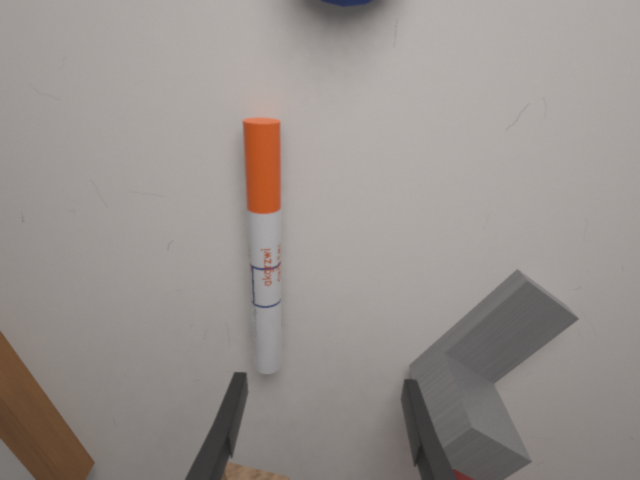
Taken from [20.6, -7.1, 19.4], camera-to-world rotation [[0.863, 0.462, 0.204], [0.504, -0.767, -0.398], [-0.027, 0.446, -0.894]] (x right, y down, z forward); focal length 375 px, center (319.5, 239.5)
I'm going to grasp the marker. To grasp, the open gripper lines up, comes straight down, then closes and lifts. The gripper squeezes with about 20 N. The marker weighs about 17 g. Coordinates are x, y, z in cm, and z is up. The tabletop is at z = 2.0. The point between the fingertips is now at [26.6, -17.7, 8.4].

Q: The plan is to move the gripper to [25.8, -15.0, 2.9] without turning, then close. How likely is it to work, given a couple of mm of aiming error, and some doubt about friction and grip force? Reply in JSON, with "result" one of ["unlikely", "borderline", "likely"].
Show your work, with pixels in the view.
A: Open fingertips: [277, 257] and [401, 262]
Their height above the table: 0.9 cm
Way in: a finger hits the marker at [264, 254].
Answer: {"result": "unlikely"}
